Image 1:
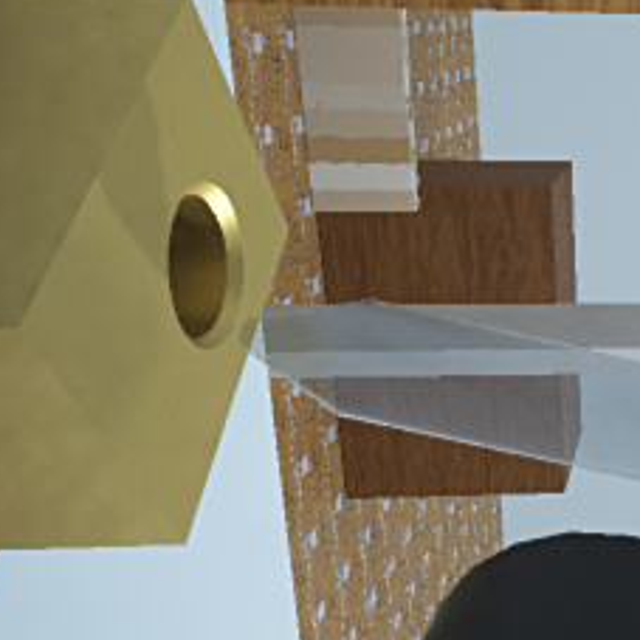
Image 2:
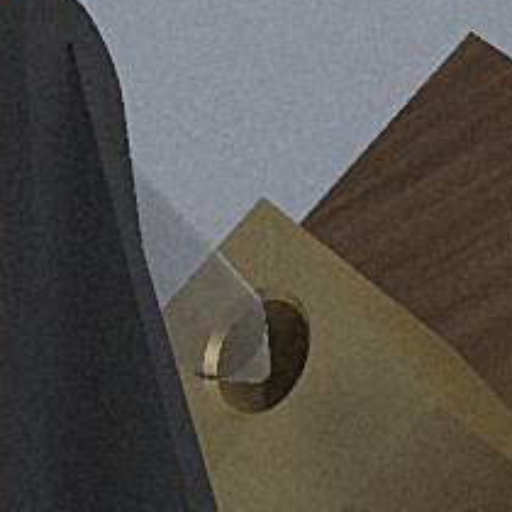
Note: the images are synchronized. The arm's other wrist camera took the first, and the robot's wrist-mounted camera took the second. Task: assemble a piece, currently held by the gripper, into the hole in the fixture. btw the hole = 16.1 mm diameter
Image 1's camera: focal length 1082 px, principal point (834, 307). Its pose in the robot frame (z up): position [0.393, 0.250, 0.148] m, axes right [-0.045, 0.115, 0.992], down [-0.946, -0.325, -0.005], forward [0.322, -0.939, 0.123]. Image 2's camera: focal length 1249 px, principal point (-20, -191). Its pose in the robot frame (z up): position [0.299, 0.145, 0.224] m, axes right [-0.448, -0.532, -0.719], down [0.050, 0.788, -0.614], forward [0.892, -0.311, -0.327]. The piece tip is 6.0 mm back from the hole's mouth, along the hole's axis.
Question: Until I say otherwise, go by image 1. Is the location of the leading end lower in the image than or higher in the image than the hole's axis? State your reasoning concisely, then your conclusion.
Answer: Leading end at (246, 332), hole at (208, 266)
Gap along the axis ≈ 6.0 mm
Pushed straight in, it lands at (186, 332)
Its miss has a component of 66.6 px down in the image
Scale that way ≈ 9.16 px/mm
Offset = 66.6 / 9.16 = 7.3 mm
Answer: Lower

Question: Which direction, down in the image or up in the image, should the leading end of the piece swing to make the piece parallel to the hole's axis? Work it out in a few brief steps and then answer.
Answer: Leading end at (246, 332)
30 mm back along its center line: (525, 395)
If it were straight, that would be at (532, 330)
The difference has a component of 64.8 px down in the image
At about 9.01 px/mm, that's 64.8 / 9.01 = 7.2 mm
Its back end leans asin(7.2 / 30) = 14° that way, so its leading end points up in the image
Answer: Down

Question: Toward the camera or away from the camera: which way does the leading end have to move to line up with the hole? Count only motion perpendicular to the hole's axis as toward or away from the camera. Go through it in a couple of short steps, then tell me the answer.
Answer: Image 1: leading end at (246, 332), hole at (208, 266)
Image 2: leading end at (259, 370), hole at (255, 350)
Let g be the gap along the axis, d the offset away from image 1's camera, and s the offset downward in image 1
s ≈ 7.3 mm
In image 1 it looks 3.3 mm out along the axis: 0.92 g + 0.39 d - 0.01 s = 3.3
In image 2 it looks 1.7 mm across the axis (down is positive): -0.9 d - 0.43 s = 1.7
Solving: g = 5.9 mm, d = -5.4 mm
Answer: Away

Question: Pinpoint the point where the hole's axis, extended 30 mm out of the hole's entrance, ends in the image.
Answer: (485, 265)

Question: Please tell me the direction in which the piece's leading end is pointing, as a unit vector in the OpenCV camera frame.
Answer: [-0.96, -0.23, -0.13]

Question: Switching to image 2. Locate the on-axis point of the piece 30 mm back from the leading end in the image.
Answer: (146, 255)

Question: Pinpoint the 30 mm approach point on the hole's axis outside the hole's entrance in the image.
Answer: (106, 242)

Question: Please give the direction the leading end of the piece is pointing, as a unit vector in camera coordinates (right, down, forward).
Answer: [0.55, 0.67, 0.49]

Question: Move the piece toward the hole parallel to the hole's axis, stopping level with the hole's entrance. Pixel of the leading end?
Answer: (288, 391)

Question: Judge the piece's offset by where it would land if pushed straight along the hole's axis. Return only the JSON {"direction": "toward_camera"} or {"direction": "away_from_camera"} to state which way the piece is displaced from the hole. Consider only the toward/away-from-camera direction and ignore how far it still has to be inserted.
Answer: {"direction": "toward_camera"}

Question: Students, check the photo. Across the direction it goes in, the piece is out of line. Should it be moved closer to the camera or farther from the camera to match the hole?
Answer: Farther
